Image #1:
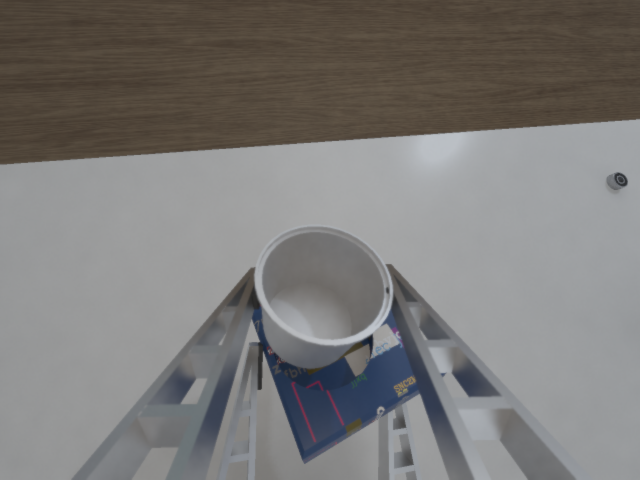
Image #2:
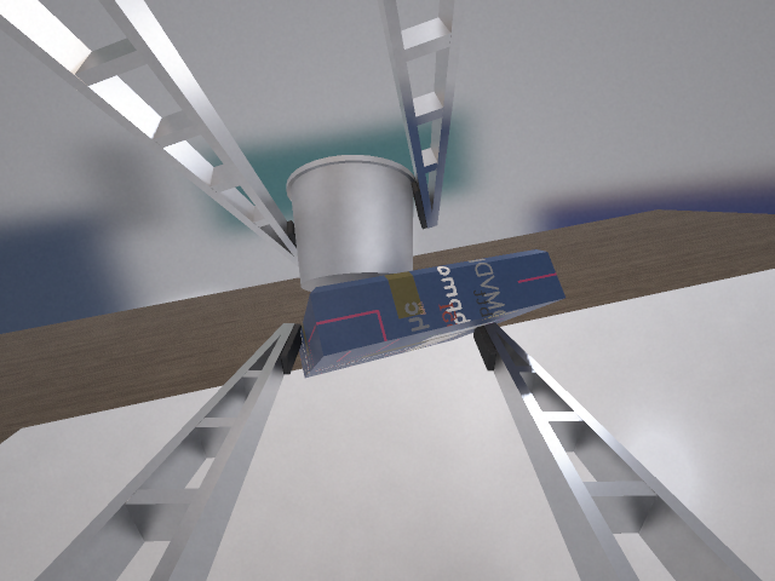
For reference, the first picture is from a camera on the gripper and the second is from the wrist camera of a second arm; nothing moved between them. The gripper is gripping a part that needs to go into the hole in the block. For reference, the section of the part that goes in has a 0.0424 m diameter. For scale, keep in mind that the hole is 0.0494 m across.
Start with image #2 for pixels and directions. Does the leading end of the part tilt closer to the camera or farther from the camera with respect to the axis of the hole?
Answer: Farther
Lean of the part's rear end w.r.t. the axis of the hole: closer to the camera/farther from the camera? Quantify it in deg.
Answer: Closer, 4 degrees
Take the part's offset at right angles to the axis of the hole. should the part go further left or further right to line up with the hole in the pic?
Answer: further right
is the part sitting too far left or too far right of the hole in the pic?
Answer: too far left
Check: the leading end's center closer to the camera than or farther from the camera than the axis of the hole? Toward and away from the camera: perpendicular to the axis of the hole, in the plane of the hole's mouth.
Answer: Farther
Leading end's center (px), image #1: [309, 321]
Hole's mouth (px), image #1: [322, 335]
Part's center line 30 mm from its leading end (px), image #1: [321, 288]
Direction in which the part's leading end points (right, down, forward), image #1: [-0.19, 0.64, 0.75]
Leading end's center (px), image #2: [357, 285]
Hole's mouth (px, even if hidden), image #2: [379, 306]
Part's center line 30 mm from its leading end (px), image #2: [353, 211]
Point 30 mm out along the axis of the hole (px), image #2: [359, 232]
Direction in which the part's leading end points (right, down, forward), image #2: [0.06, 0.98, -0.17]
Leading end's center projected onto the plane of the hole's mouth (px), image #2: [364, 312]
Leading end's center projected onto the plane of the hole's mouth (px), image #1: [310, 331]
